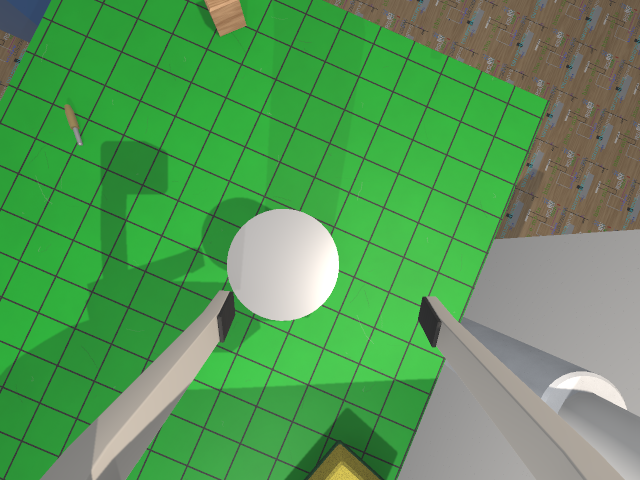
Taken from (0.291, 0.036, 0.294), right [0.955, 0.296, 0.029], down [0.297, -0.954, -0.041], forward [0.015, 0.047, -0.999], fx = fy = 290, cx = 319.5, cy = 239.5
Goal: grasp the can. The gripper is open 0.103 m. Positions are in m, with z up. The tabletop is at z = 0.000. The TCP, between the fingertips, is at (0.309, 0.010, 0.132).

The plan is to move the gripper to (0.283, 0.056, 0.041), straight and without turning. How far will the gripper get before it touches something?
About 0.010 m
